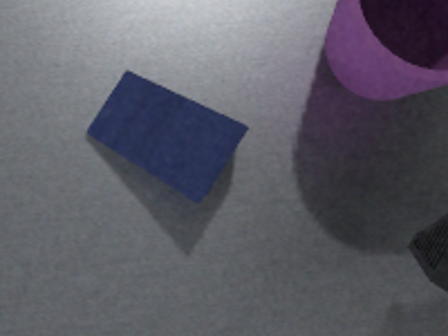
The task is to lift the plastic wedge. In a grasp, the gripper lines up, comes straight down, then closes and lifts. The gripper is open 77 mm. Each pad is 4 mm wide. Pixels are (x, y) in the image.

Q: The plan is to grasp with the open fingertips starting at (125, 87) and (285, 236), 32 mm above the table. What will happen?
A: The fingers miss it, and close on air.
